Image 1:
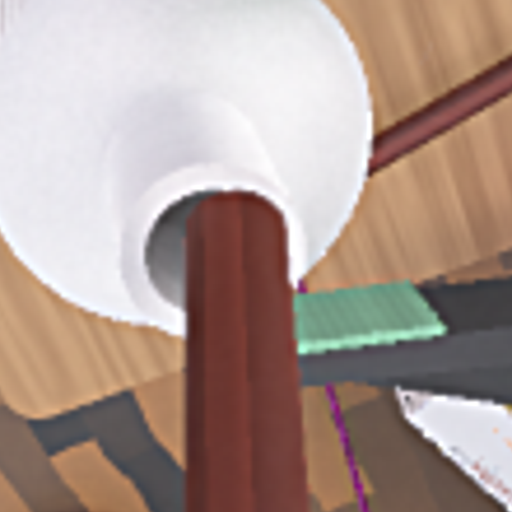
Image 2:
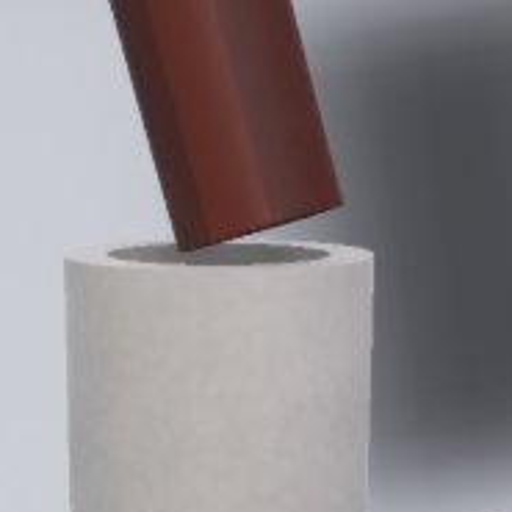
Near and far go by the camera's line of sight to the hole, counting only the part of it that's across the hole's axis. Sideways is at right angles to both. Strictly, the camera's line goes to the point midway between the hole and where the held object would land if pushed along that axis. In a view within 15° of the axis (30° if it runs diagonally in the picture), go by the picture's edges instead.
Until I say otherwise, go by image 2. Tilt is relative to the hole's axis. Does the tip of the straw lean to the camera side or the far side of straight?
It leans to the camera side, by 6.8°.

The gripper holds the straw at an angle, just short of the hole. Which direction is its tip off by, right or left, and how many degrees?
Right, 15.8 degrees

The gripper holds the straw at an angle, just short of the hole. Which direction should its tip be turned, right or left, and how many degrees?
Left, 15.8 degrees

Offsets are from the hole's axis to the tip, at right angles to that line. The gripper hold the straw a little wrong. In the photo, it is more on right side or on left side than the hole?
Right side

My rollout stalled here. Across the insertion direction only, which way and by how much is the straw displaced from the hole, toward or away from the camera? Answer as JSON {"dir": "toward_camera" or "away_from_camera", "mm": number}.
{"dir": "toward_camera", "mm": 2}

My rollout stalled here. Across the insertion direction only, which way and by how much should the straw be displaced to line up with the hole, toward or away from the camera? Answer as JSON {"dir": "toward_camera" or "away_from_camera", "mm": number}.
{"dir": "away_from_camera", "mm": 2}
